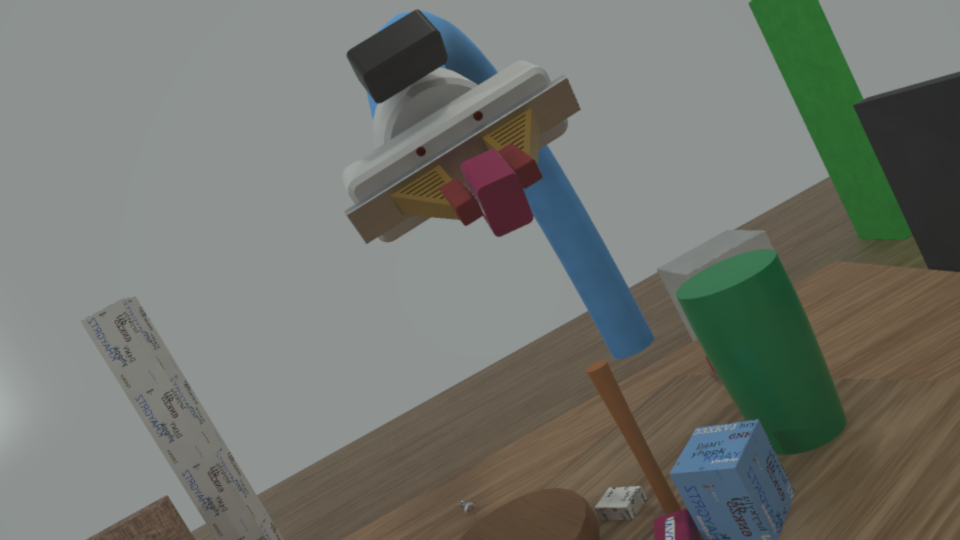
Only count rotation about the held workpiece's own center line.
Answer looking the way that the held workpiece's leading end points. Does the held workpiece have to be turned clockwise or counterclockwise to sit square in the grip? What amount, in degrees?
6° clockwise
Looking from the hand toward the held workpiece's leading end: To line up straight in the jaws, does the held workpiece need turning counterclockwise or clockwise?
Clockwise
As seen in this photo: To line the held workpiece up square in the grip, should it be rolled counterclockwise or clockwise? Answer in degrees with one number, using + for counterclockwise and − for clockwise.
+6
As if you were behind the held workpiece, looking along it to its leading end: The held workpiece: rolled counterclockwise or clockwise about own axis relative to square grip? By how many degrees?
6° counterclockwise
